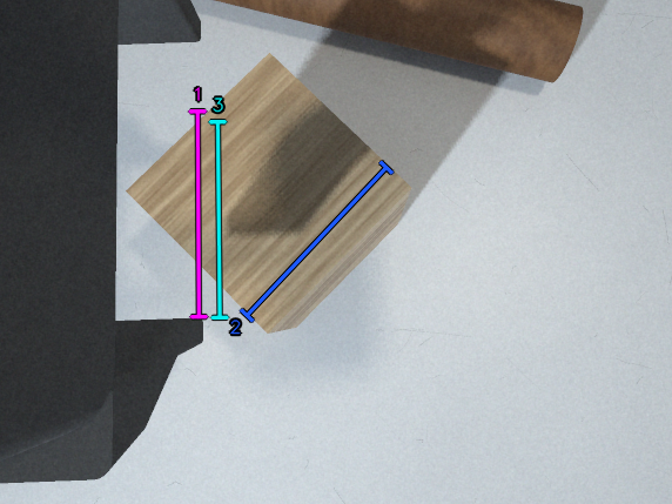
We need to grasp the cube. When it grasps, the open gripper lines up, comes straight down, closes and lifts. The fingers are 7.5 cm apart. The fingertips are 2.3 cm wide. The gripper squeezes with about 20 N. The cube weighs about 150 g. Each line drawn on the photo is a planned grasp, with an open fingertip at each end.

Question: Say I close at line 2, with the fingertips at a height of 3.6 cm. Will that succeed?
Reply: Yes.
